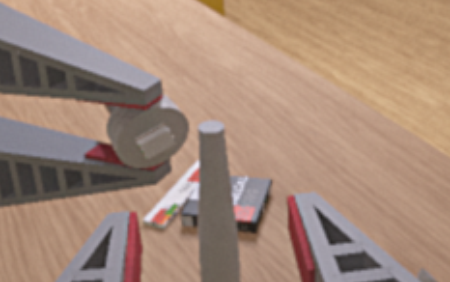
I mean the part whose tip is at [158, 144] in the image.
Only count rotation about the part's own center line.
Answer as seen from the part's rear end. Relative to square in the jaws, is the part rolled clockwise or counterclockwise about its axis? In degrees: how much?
Clockwise, 19°

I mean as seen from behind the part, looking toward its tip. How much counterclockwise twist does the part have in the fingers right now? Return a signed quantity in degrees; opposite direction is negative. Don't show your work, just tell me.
-19

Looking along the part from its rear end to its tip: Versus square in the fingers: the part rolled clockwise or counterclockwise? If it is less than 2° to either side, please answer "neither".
Clockwise

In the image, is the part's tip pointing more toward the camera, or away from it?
Toward

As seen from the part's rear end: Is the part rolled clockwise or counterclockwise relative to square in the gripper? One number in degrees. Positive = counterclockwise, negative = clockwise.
-19
